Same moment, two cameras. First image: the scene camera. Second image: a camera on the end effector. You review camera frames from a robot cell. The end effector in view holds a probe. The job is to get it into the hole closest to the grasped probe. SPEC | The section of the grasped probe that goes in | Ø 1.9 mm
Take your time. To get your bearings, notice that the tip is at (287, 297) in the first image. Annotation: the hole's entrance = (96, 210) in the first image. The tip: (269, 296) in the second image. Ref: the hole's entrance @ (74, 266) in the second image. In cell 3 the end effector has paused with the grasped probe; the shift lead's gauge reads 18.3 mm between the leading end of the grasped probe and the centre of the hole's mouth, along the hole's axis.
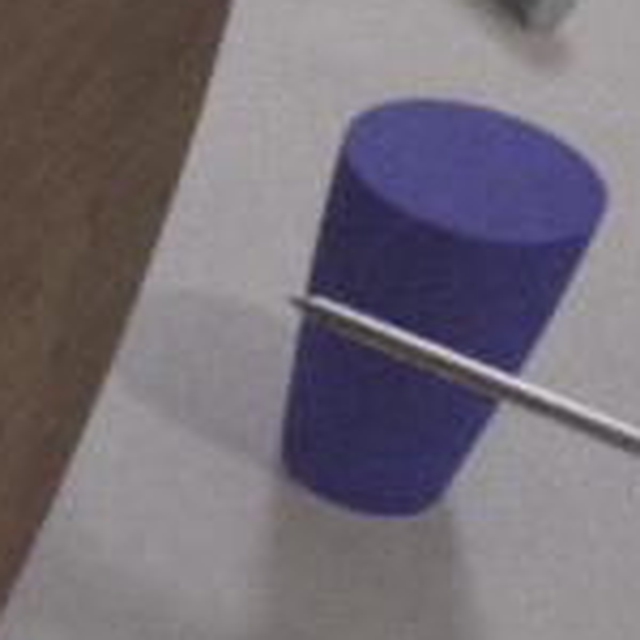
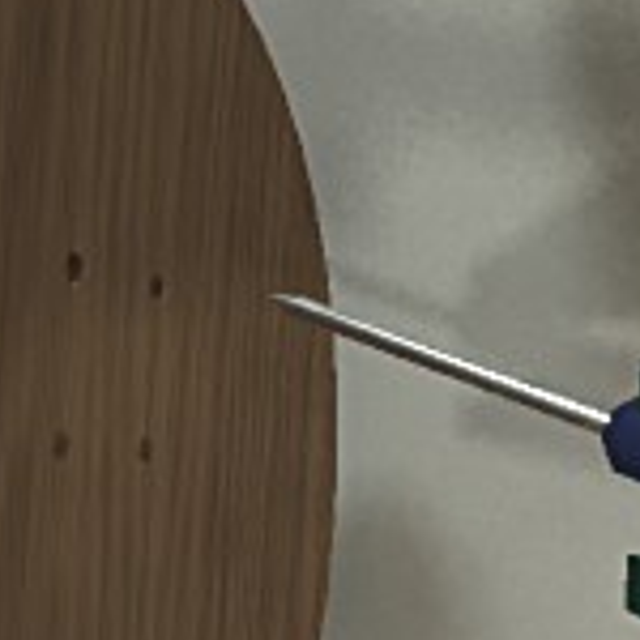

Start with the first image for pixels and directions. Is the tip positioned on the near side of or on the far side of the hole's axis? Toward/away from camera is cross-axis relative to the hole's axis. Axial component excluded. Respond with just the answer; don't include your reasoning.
Near side

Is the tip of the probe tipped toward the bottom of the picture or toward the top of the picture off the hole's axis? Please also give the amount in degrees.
Up, 2.2°

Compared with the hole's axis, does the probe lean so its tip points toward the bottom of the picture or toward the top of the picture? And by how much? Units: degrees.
Up, 2.2°

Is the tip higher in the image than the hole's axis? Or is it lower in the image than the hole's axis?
Lower

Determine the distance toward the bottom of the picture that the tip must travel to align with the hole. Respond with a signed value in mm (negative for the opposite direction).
-1.3

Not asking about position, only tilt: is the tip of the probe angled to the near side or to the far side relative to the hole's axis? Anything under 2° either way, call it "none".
Far side
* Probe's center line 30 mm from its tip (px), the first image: (613, 434)
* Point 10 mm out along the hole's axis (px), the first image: (203, 250)
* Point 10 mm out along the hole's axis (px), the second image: (179, 271)
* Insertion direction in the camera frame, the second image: [-0.97, -0.06, 0.25]
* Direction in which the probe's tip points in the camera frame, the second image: [-0.87, -0.33, 0.36]
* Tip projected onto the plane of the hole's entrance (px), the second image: (76, 286)
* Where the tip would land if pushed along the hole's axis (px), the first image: (88, 224)
